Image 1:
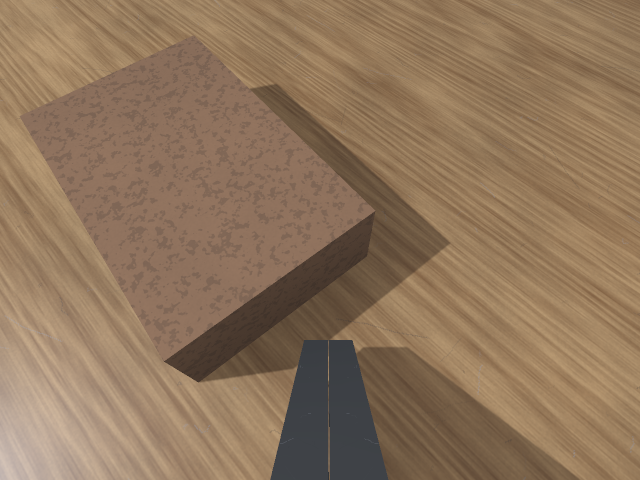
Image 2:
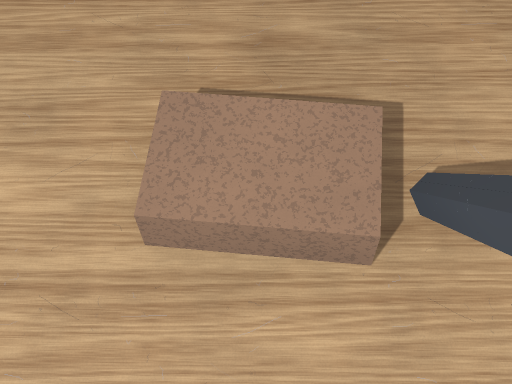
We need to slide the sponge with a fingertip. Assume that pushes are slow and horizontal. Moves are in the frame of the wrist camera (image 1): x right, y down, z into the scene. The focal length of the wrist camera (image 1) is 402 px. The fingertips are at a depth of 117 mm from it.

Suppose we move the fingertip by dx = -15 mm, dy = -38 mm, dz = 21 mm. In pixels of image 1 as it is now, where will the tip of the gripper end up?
(282, 230)

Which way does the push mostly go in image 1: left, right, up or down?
up

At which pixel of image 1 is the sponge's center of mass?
(195, 187)

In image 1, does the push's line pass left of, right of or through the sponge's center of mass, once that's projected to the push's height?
Right of it

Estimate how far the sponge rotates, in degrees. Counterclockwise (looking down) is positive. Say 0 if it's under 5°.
10

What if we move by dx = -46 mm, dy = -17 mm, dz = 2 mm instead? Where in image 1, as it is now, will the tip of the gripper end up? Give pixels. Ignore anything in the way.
(172, 301)

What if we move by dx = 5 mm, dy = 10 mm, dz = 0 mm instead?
(344, 392)
